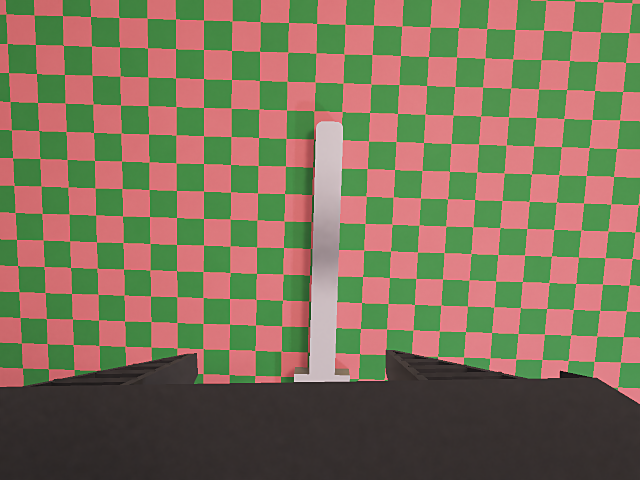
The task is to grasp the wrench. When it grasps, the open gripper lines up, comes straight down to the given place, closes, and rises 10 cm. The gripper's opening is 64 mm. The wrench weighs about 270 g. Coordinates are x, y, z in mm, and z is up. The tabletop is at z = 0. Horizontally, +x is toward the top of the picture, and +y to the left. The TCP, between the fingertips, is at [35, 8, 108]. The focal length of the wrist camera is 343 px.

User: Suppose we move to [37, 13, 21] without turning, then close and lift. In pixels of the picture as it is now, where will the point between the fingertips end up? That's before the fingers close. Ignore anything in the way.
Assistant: [296, 294]

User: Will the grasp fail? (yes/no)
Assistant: yes
